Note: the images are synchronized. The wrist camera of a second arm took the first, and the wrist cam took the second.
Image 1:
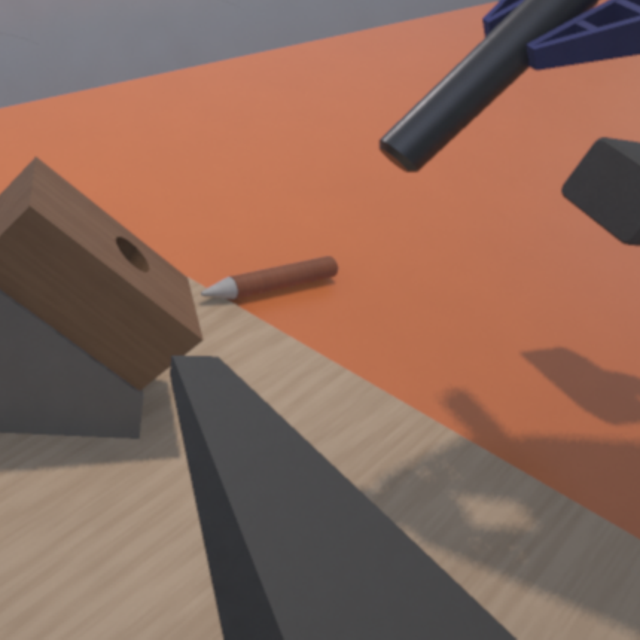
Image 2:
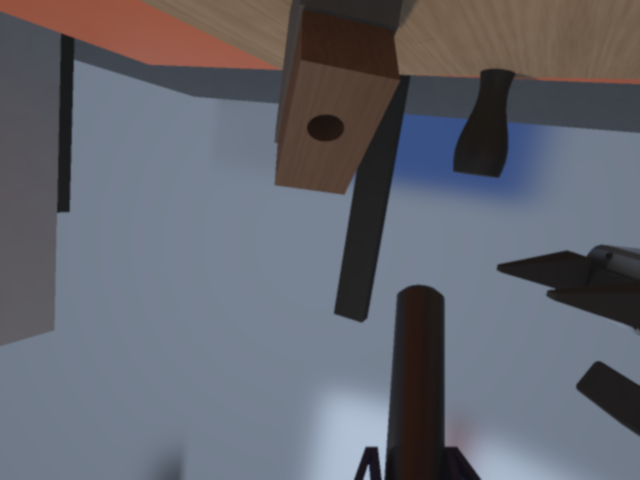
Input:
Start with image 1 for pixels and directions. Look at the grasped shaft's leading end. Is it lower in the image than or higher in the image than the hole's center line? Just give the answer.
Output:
Lower
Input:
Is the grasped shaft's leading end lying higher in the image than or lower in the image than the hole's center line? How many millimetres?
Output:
Lower, 32 mm
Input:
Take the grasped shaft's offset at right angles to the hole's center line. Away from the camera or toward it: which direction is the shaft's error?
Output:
Toward the camera.
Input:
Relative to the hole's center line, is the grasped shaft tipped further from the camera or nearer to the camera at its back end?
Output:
Further
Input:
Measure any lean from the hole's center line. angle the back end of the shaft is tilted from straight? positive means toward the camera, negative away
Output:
-9°
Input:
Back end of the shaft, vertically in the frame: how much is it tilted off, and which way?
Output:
4°, up
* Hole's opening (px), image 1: (132, 254)
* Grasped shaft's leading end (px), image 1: (393, 160)
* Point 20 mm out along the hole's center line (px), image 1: (171, 218)
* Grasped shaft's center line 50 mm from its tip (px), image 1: (527, 33)
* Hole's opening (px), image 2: (325, 128)
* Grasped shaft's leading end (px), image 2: (420, 292)
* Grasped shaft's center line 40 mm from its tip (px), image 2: (415, 432)
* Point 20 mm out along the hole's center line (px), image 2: (325, 163)
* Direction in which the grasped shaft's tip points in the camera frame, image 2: [0.16, -0.84, 0.52]
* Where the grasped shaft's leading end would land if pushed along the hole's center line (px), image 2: (395, 98)
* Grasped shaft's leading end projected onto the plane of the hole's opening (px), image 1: (186, 329)
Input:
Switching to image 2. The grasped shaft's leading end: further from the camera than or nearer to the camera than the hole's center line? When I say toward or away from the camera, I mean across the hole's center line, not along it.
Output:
Nearer
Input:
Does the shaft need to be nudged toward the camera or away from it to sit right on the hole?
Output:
Away from it
